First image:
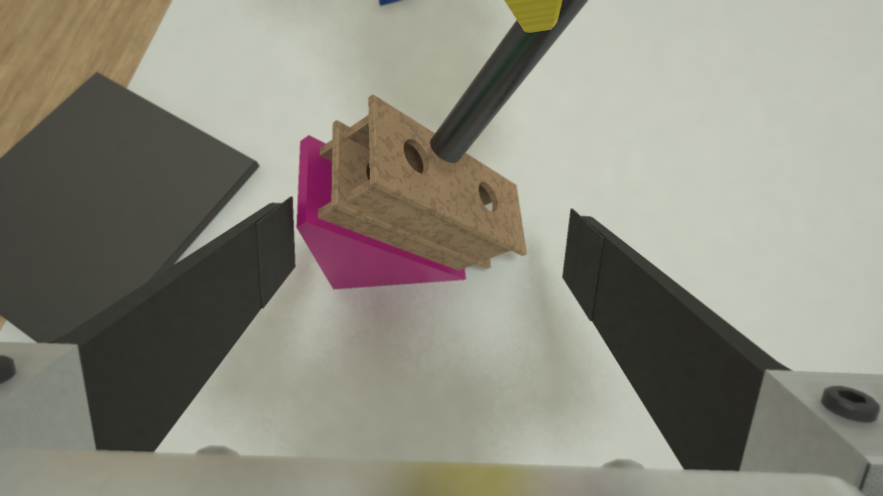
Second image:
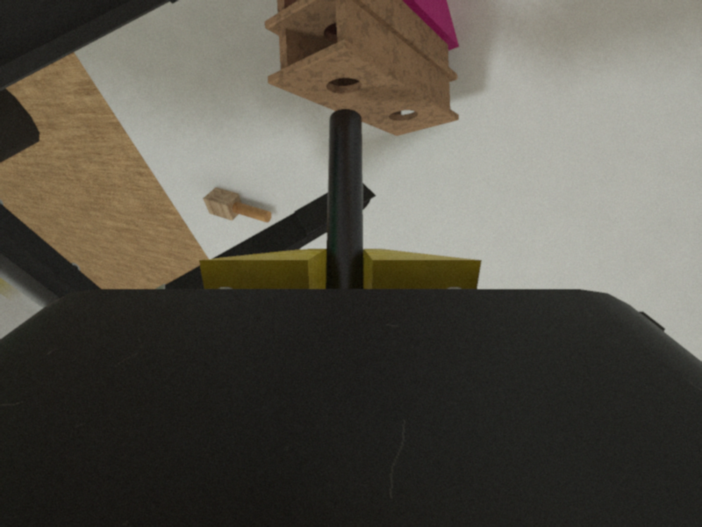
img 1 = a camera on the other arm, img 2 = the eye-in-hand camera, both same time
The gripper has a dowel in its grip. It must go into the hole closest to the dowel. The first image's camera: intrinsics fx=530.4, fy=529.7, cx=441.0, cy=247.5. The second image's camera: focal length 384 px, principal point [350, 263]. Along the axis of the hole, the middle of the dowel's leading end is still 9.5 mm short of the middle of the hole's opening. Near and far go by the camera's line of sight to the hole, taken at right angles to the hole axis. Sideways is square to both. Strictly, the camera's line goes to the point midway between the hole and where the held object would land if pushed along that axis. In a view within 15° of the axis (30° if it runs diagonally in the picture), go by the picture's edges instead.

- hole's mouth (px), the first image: [416, 156]
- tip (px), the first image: [445, 149]
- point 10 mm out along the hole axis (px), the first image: [442, 141]
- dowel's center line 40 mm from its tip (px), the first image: [531, 36]
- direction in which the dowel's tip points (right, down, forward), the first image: [-0.50, 0.54, 0.68]
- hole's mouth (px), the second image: [344, 86]
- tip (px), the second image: [345, 120]
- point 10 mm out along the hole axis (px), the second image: [345, 119]
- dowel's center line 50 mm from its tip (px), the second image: [344, 273]
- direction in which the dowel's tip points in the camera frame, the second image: [0.00, -0.95, 0.32]
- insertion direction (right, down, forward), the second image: [-0.05, -1.00, -0.03]
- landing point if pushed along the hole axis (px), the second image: [344, 89]
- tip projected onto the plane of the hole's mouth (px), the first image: [421, 162]
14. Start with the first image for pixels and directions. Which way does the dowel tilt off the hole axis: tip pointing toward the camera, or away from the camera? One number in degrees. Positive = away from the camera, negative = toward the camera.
7
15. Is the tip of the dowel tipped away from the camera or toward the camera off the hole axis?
away
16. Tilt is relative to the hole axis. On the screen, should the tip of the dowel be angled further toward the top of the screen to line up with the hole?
Yes
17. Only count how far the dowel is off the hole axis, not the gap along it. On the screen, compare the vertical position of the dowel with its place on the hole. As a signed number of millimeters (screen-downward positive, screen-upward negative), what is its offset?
+2.3 mm
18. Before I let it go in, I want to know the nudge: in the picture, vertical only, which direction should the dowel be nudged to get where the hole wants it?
Up
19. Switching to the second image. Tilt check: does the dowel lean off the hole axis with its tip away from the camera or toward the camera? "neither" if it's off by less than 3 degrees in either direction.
away
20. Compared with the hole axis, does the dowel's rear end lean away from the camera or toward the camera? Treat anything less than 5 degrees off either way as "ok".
toward
